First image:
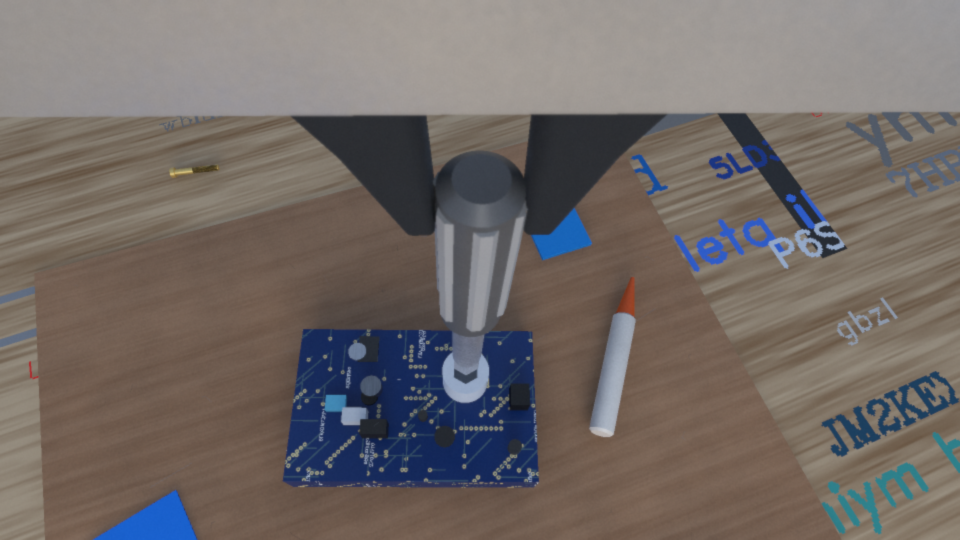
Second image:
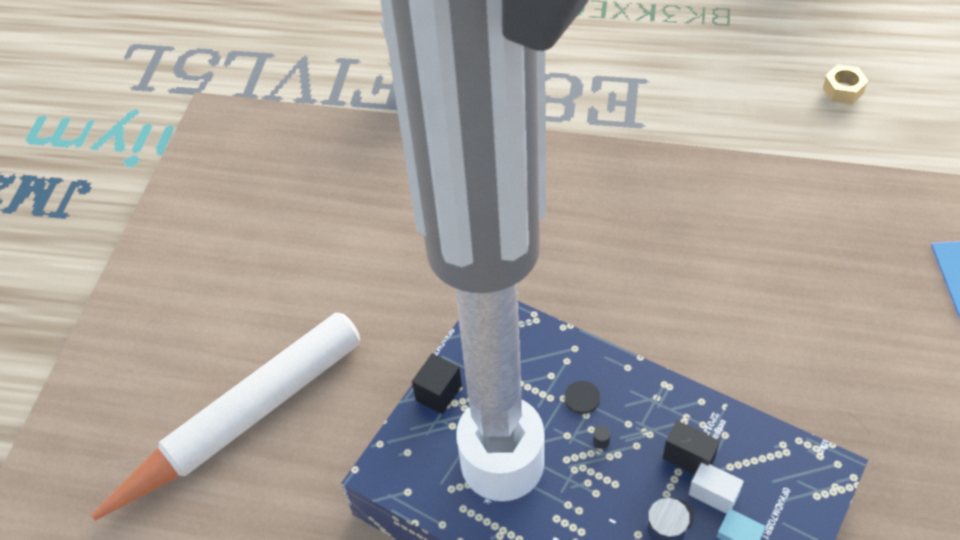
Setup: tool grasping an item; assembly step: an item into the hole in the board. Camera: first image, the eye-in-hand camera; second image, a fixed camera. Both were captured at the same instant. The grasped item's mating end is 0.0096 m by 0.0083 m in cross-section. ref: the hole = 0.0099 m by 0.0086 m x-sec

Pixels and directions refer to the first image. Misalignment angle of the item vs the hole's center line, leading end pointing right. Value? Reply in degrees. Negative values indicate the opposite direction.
-0.5

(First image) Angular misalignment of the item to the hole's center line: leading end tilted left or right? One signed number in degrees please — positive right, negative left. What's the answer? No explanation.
-0.5

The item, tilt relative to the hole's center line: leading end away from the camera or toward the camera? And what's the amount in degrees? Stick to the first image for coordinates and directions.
Away, 0.8 degrees

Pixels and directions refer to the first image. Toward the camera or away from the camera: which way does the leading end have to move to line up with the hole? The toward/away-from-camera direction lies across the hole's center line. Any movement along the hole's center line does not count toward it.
Toward

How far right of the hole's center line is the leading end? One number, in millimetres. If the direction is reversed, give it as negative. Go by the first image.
-0.1
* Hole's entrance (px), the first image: [465, 370]
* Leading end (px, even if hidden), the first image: [466, 362]
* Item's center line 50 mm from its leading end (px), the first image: [470, 308]
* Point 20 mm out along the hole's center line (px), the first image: [466, 352]
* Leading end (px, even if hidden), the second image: [496, 418]
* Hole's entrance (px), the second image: [500, 433]
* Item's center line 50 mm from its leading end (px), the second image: [483, 250]
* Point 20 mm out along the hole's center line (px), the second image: [495, 379]
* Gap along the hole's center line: 7.3 mm
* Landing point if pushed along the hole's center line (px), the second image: [498, 436]
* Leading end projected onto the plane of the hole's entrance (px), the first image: [465, 368]
